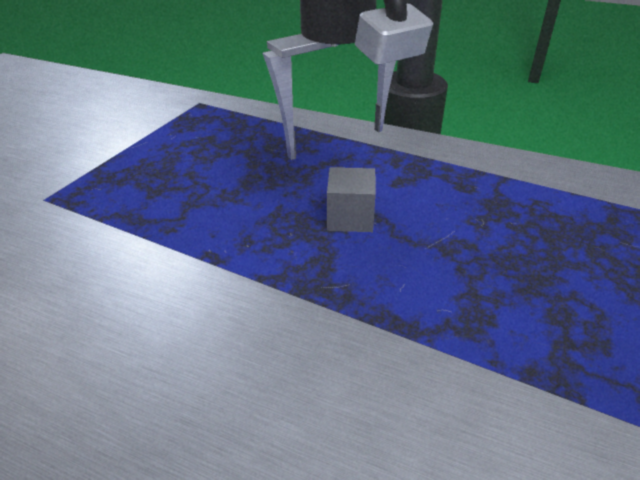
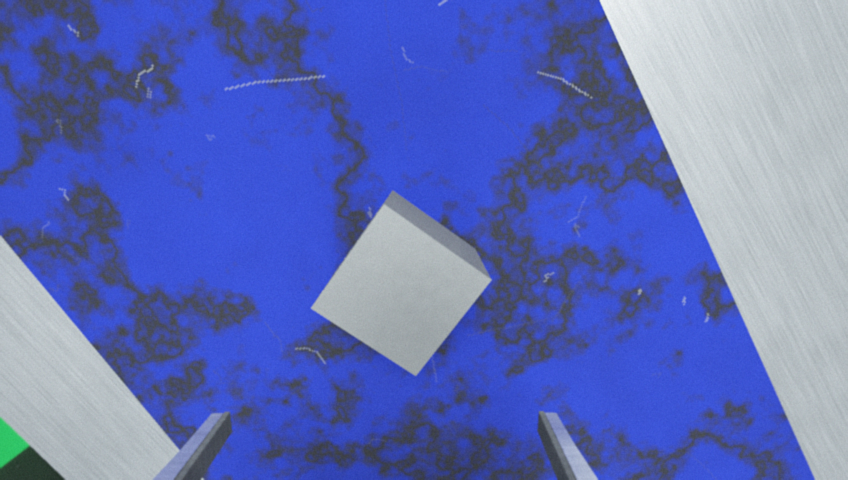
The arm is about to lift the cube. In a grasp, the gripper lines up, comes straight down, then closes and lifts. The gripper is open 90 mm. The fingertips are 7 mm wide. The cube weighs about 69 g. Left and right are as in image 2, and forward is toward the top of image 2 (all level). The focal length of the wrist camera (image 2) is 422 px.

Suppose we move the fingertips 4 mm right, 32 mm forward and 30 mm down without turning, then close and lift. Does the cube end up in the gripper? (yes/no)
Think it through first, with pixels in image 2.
Open fingertips: (270, 284) and (529, 284)
Their height above the table: 34 mm
Way in: clear.
The fingers overlap it by 9 mm from their tips.
Width at the pads: 53 mm
Once gripped, the pads press on it about 25° from head-on.
Weight: about 69 g
Center of mass: (403, 274), 0 mm horizontally from the middle of where it's gripped
The pads can hold that.
Answer: yes

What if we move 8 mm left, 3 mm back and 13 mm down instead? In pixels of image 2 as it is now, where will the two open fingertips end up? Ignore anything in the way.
(225, 403) and (501, 403)
